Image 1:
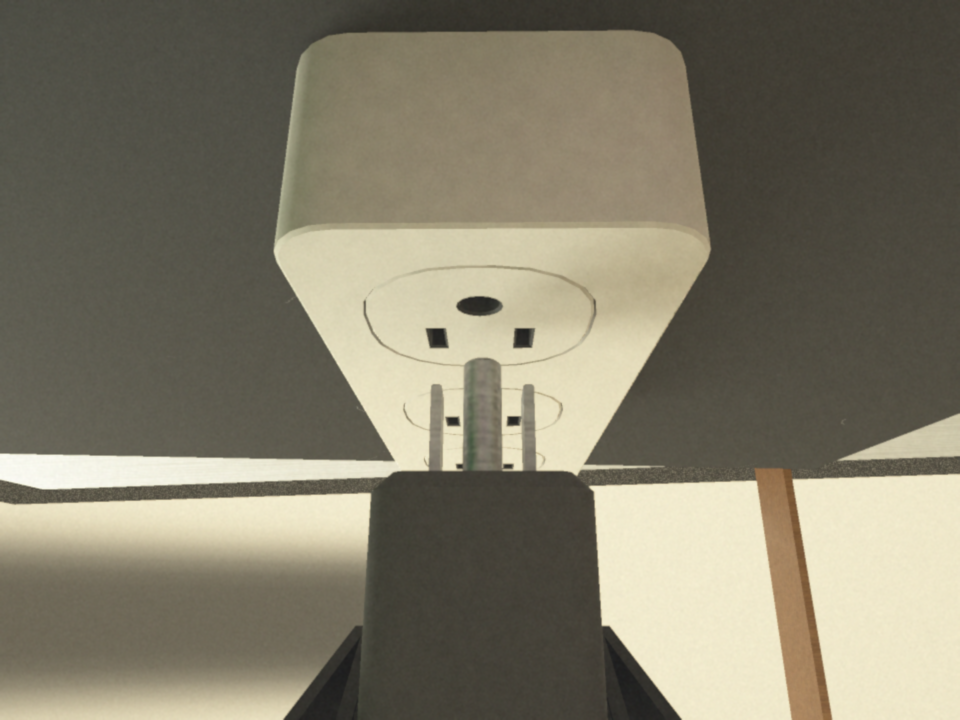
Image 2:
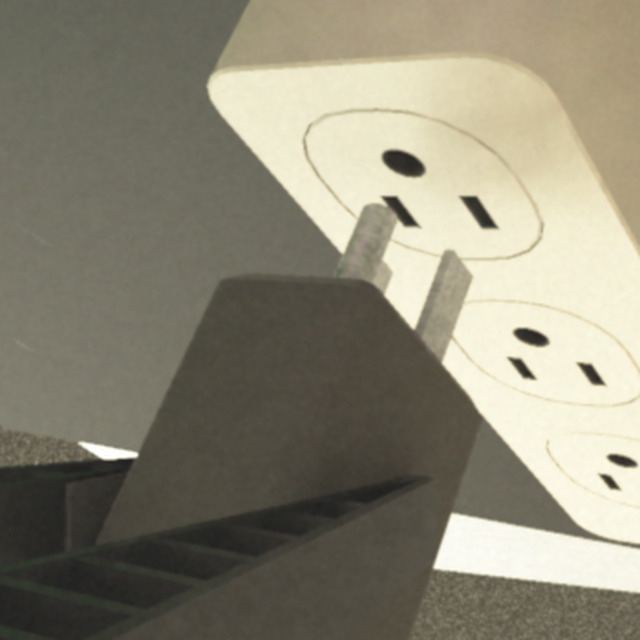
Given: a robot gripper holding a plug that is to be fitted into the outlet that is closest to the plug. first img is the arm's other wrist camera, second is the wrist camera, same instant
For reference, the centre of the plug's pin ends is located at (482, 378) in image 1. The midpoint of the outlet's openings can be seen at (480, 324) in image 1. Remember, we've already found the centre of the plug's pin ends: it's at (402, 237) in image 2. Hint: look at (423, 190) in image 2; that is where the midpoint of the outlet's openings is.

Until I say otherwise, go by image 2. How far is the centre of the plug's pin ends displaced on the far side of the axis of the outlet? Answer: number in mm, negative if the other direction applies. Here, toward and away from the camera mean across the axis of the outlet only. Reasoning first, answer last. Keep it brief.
Image 2: tip at (402, 237), outlet at (423, 190)
Image 1: tip at (482, 378), outlet at (480, 324)
Let g be the gap along the axis, d the offset away from image 2's camera, and s the offset to the right in image 2
s ≈ -0.3 mm
In image 2 it looks 6.8 mm out along the axis: 0.87 g + 0.5 d = 6.8
In image 1 it looks 0.3 mm across the axis (right is positive): -0.61 d + 0.79 s = 0.3
Solving: g = 8.3 mm, d = -0.9 mm
Answer: -0.9
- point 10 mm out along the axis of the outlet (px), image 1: (480, 392)
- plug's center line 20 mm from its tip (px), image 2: (348, 371)
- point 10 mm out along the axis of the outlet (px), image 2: (398, 252)
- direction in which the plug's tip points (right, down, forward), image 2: [0.30, -0.84, 0.46]
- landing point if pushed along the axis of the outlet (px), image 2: (422, 186)
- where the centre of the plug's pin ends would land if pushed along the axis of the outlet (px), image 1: (482, 321)
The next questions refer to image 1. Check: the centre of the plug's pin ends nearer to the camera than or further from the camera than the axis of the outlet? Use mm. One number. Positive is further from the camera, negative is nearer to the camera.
-0.9
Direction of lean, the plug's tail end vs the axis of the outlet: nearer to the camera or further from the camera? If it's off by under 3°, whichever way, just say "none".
none
